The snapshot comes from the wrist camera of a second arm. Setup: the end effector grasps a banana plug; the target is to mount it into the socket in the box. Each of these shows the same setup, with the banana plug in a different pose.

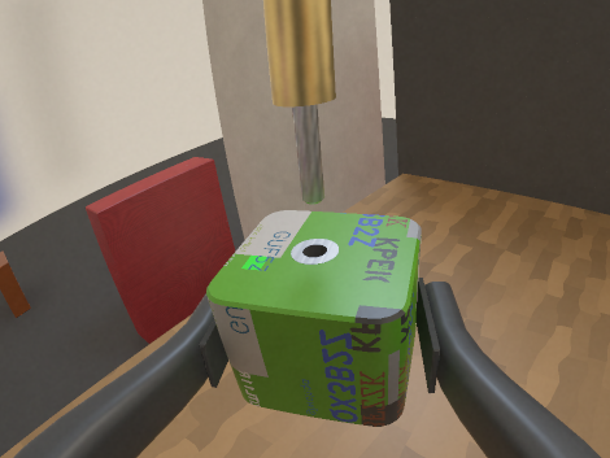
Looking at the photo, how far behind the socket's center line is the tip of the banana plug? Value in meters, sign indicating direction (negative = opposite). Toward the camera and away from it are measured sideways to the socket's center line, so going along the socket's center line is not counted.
0.0009
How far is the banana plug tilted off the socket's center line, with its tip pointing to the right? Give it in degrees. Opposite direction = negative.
0
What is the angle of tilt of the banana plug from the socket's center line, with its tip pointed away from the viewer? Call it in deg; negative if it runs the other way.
1
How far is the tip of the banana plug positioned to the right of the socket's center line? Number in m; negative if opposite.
0.0008
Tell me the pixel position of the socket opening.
[314, 251]

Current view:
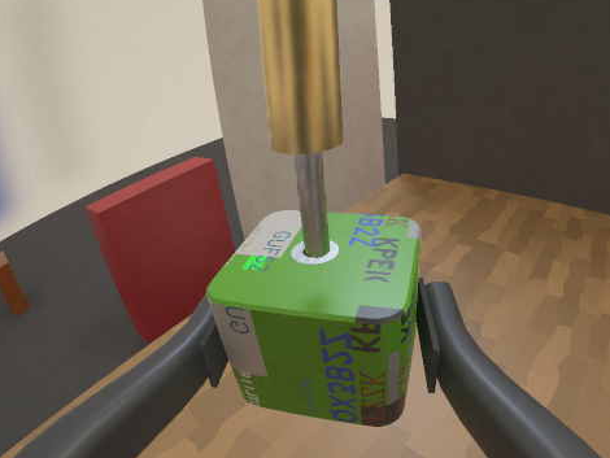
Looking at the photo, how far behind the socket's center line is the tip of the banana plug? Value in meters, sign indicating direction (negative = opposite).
-0.0094
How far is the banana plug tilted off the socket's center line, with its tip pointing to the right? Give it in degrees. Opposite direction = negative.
0
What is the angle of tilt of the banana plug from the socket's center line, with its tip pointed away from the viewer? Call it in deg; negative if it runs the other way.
0
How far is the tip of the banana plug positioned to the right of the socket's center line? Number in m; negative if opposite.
0.0005
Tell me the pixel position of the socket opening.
[314, 251]

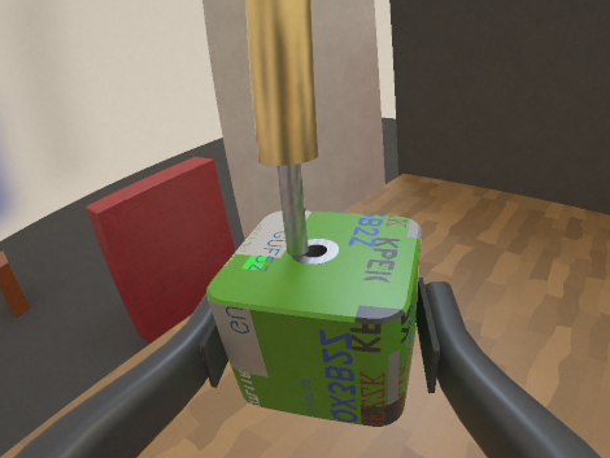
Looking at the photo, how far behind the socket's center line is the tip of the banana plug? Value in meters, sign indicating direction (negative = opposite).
-0.0005
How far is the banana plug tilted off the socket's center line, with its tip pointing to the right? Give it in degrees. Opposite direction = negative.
-1
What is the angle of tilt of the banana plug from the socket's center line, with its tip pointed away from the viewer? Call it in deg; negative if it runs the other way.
-4
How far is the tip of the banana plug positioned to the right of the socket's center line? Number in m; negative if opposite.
-0.0031
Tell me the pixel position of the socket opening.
[314, 251]

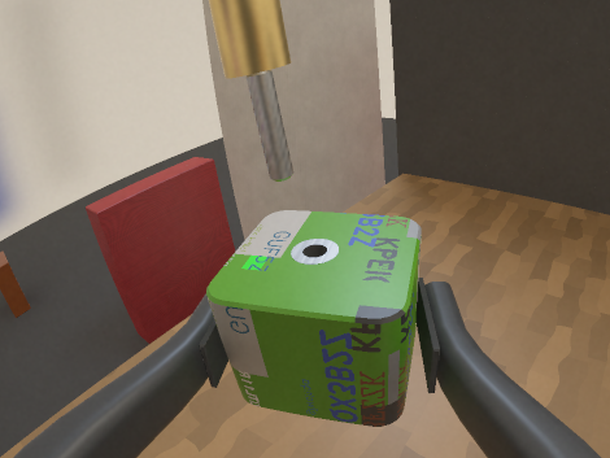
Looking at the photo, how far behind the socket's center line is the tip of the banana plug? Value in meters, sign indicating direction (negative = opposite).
-0.0017
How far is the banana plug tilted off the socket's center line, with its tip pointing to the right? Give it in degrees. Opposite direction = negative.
6
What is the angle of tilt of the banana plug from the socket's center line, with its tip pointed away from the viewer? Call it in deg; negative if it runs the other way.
0
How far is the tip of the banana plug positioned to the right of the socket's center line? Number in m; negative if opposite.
-0.0041
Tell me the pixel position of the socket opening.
[314, 251]

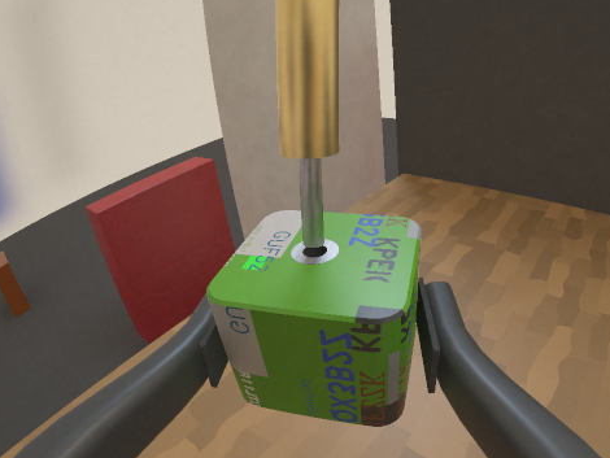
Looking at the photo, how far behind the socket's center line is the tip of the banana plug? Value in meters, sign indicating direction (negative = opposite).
0.0015
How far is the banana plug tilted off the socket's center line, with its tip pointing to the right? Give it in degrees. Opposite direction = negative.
-3
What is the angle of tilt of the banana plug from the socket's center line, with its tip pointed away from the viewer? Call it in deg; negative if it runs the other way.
-4
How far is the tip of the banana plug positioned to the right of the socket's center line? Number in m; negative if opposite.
-0.0001
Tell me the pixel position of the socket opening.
[314, 251]

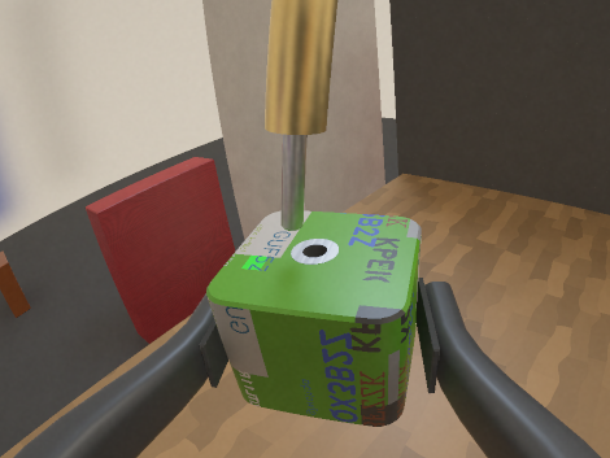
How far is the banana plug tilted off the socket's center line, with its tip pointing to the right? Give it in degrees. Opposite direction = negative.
-8
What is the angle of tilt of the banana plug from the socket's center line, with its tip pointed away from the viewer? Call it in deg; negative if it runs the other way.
-1
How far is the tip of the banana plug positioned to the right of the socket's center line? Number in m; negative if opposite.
-0.0036
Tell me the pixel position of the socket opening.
[314, 251]

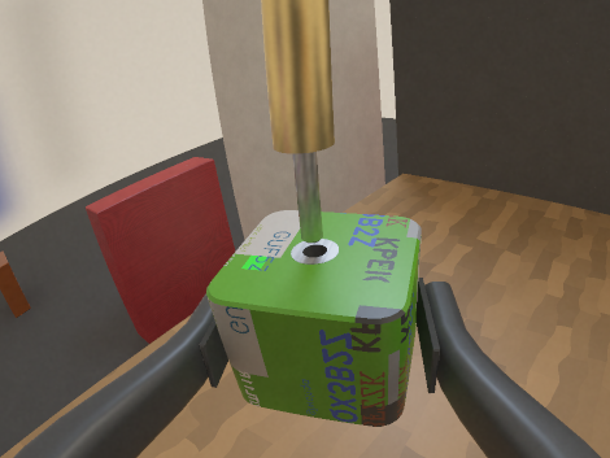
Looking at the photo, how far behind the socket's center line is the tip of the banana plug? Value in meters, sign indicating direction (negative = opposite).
0.0001
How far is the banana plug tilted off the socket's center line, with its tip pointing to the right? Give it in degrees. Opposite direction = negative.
-1
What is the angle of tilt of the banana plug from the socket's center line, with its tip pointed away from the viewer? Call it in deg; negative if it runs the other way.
0
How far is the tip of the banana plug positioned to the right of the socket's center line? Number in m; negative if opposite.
-0.0002
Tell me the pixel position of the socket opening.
[314, 251]
